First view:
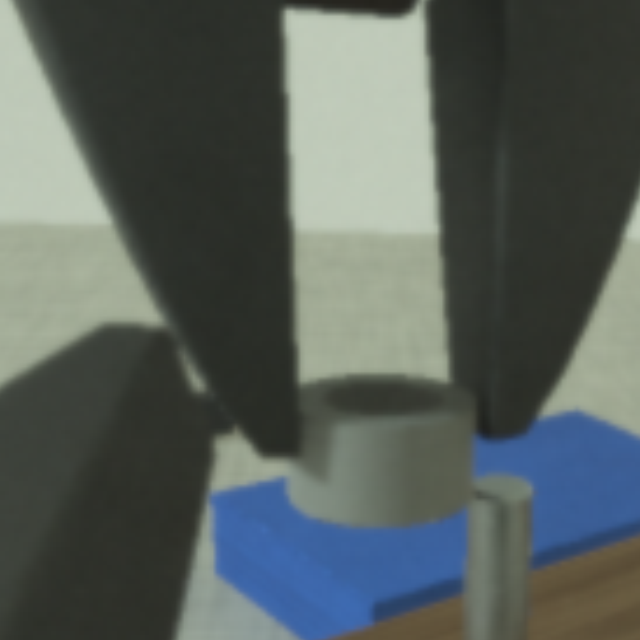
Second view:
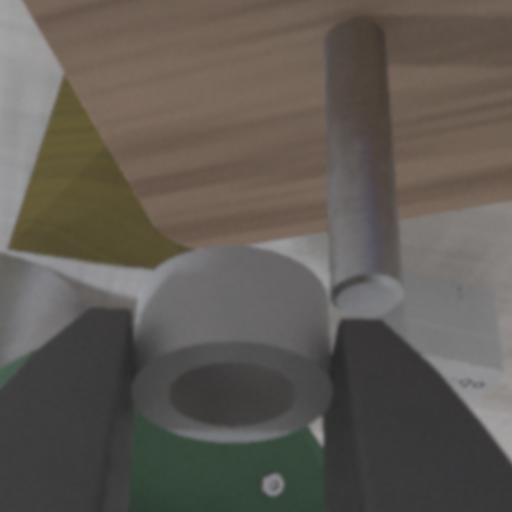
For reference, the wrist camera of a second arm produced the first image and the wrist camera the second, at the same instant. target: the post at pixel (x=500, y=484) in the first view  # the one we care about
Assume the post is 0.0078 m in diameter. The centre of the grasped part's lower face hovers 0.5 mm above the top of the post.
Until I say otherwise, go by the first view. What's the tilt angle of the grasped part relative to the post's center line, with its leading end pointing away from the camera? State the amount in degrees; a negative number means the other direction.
-2

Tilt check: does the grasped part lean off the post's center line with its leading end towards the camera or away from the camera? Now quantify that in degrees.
2° towards

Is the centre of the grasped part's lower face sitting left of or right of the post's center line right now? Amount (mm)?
13.3 mm left

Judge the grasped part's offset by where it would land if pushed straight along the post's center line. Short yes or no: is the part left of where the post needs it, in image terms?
Yes

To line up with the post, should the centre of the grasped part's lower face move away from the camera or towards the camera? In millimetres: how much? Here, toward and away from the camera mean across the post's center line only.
5.0 mm away

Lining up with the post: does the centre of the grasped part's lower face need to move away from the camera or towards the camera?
Away
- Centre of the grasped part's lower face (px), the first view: (382, 495)
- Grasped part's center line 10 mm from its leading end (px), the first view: (382, 410)
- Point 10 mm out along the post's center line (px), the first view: (502, 403)
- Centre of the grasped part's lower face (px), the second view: (232, 304)
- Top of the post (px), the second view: (367, 300)
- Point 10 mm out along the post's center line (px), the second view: (371, 383)
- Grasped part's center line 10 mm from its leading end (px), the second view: (232, 385)
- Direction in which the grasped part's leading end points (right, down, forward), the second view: [0.02, -0.87, 0.49]
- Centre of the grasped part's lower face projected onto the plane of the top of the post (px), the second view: (232, 300)
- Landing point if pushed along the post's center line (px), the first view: (382, 500)
